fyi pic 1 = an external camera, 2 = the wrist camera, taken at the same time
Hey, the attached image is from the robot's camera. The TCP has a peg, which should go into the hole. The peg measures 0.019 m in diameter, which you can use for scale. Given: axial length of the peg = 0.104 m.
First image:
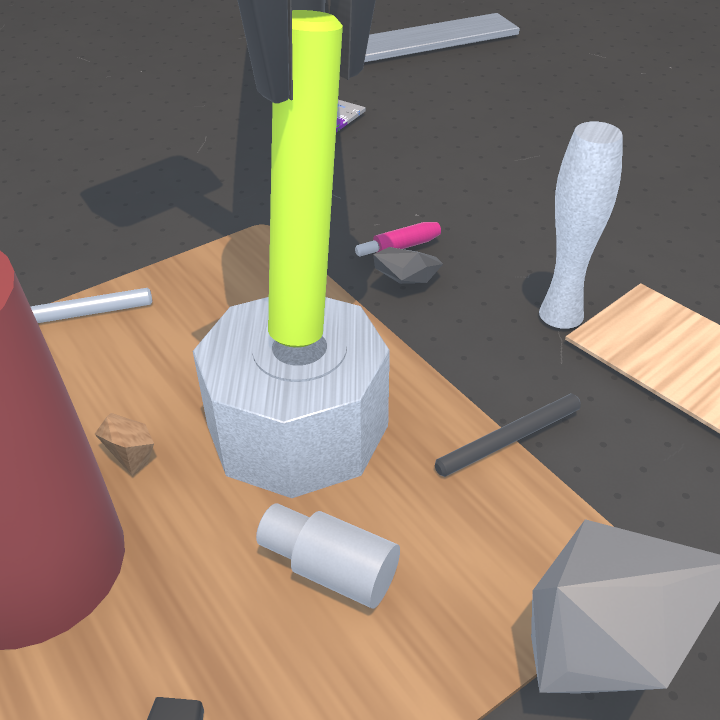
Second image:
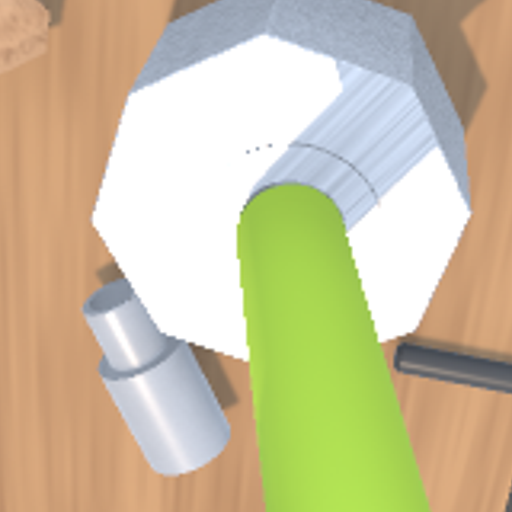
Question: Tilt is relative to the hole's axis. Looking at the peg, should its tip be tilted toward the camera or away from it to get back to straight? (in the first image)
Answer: away
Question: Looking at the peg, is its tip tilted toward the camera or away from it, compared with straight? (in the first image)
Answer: toward
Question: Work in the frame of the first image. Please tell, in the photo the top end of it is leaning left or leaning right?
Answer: right
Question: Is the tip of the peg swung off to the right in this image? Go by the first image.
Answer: No.
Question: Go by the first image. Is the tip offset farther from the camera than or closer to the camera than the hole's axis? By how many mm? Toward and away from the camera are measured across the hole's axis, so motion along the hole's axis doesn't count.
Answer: Farther, 1.5 mm
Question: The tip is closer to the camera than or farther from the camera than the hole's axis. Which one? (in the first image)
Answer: Farther
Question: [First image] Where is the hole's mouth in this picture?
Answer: (299, 346)
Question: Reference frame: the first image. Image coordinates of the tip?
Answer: (295, 335)
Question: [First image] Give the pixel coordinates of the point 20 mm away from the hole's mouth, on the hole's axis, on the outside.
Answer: (296, 301)
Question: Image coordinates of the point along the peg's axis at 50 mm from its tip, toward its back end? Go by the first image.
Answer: (301, 200)
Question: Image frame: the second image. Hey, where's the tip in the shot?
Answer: (289, 230)
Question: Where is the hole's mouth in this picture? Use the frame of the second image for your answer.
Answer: (291, 229)
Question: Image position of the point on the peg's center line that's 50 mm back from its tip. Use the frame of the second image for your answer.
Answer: (319, 379)
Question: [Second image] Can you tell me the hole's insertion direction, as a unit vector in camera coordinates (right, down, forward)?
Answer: [0.06, -0.53, 0.85]
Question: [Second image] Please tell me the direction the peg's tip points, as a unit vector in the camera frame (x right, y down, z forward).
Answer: [-0.11, -0.47, 0.87]
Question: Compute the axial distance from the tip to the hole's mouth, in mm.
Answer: 3.9 mm
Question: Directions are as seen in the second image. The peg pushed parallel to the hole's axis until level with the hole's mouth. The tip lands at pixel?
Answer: (291, 219)
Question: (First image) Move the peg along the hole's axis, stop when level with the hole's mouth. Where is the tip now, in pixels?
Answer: (296, 344)
